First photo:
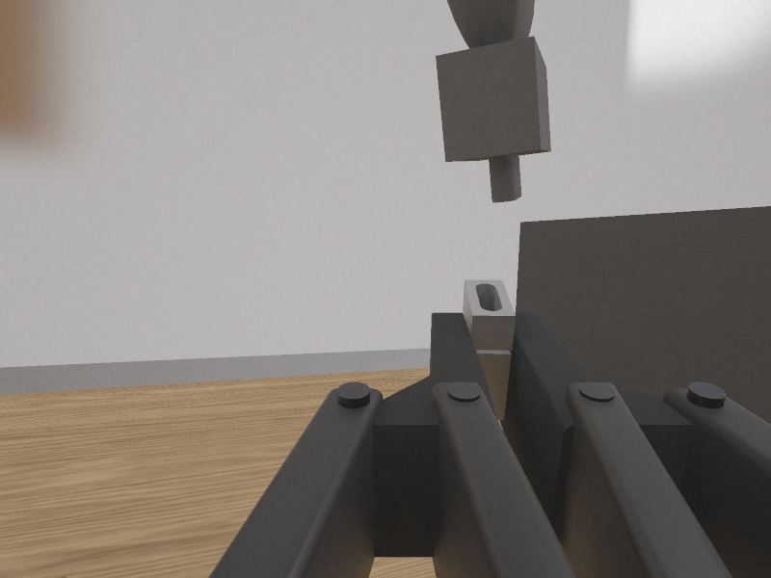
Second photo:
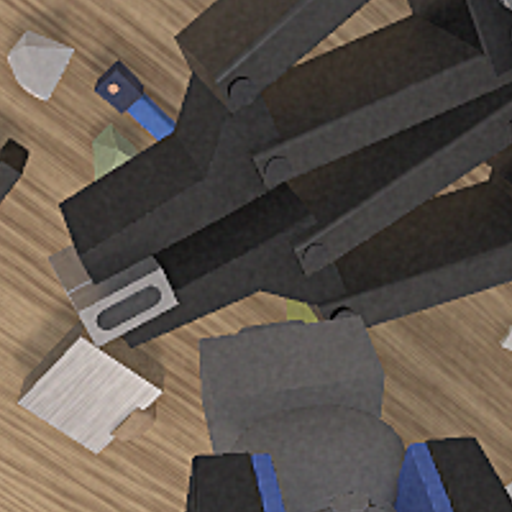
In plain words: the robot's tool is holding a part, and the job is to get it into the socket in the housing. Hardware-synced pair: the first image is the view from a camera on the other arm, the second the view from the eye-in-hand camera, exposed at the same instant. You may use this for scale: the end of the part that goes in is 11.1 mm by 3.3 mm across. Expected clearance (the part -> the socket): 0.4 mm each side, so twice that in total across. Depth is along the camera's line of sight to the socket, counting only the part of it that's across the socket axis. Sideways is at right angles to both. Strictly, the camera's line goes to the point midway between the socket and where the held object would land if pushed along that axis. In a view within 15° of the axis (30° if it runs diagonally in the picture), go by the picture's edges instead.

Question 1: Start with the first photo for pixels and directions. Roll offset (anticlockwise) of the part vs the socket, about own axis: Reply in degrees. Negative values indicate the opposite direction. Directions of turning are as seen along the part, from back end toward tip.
-17

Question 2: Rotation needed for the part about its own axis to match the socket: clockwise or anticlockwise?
anticlockwise

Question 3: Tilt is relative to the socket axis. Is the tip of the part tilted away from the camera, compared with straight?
No

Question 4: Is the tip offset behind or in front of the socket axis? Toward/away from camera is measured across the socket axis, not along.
in front

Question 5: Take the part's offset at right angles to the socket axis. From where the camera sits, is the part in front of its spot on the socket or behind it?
in front

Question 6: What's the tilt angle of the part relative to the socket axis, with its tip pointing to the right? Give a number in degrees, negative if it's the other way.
9

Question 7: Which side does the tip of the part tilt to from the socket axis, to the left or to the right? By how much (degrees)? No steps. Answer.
9° right

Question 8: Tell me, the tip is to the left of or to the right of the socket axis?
right
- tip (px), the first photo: (507, 199)
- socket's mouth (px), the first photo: (488, 296)
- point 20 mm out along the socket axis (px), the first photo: (497, 194)
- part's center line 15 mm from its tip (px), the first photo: (499, 91)
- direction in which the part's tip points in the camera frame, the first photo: [0.12, 0.97, 0.20]
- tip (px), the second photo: (271, 331)
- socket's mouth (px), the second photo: (128, 308)
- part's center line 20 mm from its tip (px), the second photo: (301, 424)
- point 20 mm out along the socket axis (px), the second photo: (166, 364)
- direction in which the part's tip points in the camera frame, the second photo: [0.00, -0.56, 0.83]
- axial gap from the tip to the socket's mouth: 23.7 mm
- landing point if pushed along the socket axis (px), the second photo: (215, 268)
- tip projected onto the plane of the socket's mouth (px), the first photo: (493, 339)

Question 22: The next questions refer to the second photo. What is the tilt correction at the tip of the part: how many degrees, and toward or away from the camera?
5° away from the camera
